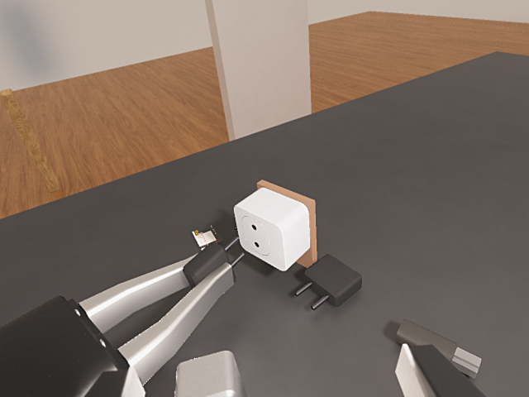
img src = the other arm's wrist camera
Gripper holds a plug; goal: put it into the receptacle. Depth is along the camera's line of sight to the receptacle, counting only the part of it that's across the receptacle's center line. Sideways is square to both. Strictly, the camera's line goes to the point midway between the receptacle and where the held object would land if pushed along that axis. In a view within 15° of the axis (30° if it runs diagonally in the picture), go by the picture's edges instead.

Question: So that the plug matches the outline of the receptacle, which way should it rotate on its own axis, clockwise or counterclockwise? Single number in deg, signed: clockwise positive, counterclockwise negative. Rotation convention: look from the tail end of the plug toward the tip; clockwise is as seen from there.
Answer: 1

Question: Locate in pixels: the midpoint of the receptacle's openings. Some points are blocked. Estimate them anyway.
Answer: (255, 236)

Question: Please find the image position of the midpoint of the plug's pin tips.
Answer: (240, 246)

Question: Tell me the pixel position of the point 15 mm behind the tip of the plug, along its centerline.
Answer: (227, 258)

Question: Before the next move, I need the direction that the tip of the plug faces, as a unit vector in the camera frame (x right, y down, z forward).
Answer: [0.64, -0.57, 0.51]

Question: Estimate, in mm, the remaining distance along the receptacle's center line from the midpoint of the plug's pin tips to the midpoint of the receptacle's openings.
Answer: 16.2 mm

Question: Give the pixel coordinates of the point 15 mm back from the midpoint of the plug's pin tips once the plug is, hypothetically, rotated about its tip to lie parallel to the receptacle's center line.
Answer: (227, 256)

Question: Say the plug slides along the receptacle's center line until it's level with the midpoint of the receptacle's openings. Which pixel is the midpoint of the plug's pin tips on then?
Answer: (254, 235)

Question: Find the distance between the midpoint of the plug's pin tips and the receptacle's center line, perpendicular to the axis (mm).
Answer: 1.3 mm
